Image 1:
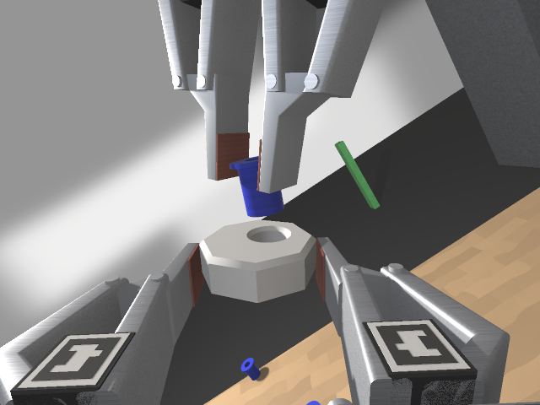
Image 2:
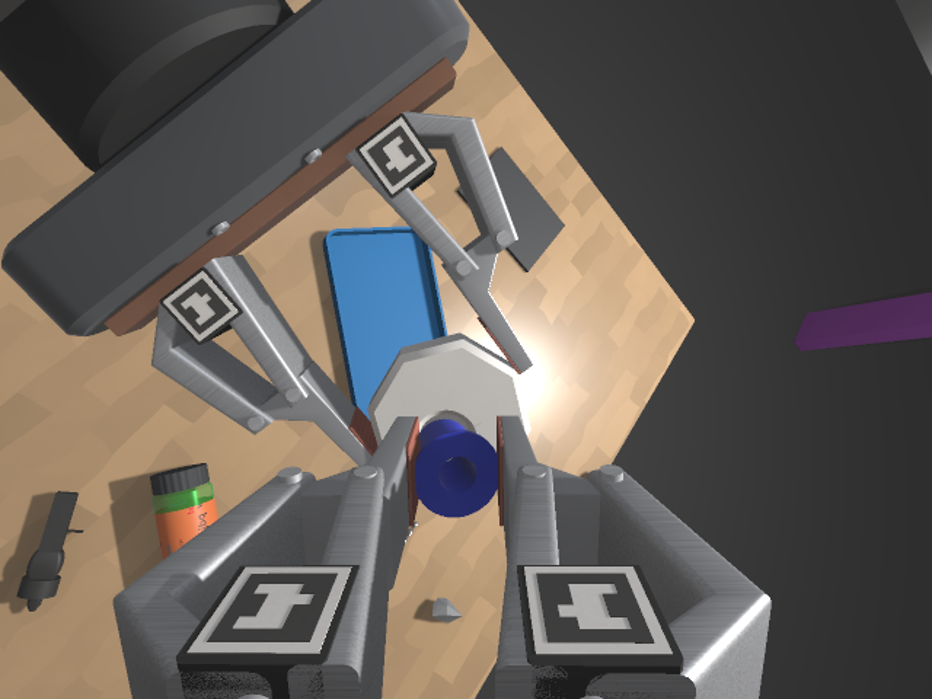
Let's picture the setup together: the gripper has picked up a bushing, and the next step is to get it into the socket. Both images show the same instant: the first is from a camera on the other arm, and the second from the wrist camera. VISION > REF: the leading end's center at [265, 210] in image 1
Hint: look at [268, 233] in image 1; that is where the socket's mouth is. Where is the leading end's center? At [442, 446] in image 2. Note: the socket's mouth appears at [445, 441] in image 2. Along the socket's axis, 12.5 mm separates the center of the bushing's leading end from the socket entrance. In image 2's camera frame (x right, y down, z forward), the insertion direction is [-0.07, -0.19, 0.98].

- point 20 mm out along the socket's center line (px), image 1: [267, 192]
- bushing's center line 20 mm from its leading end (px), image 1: [257, 167]
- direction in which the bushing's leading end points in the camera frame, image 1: [0.19, 0.95, 0.24]
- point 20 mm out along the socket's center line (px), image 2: [447, 466]
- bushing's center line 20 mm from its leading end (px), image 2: [455, 469]
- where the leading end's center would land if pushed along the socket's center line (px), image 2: [441, 432]
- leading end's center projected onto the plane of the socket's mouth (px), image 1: [266, 236]

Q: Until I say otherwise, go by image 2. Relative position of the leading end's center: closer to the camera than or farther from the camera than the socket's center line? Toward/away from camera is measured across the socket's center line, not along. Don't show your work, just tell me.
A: closer

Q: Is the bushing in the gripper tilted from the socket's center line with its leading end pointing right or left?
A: left

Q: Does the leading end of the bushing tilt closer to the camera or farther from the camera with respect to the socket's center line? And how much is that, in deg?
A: farther, 2.8 degrees
